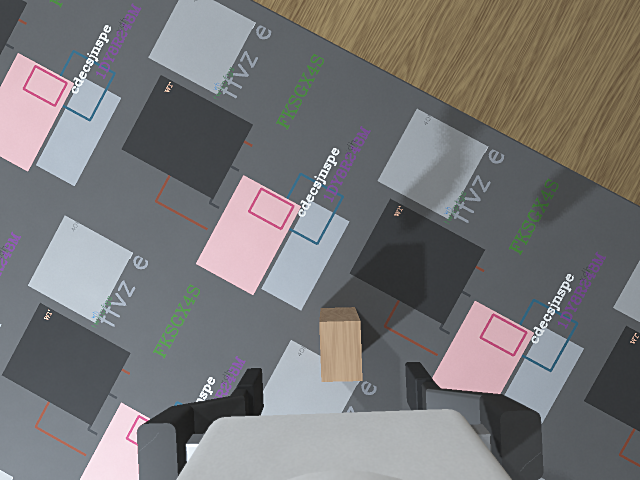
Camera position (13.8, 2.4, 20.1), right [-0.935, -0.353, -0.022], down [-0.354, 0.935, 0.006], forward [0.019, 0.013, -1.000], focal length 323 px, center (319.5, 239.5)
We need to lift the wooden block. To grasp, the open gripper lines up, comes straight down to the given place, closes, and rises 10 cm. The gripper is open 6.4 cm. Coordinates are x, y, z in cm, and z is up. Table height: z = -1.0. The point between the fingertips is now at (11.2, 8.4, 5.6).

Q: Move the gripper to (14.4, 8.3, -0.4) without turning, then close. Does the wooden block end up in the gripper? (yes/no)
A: no

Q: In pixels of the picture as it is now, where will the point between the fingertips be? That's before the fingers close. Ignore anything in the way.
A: (285, 321)
